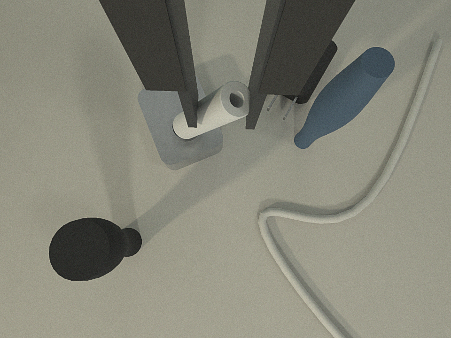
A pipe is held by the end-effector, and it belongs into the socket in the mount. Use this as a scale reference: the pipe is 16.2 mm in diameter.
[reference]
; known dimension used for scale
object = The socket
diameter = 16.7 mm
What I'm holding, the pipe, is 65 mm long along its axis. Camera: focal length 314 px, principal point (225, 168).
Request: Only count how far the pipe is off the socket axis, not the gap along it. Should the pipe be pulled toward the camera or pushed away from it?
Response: pushed

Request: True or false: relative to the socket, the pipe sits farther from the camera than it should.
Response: False

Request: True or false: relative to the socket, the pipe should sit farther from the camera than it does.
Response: True

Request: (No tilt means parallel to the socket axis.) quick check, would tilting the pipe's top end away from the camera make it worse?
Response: no

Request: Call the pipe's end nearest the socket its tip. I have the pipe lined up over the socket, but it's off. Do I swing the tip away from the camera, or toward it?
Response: Toward the camera.

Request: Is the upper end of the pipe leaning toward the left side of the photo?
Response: No
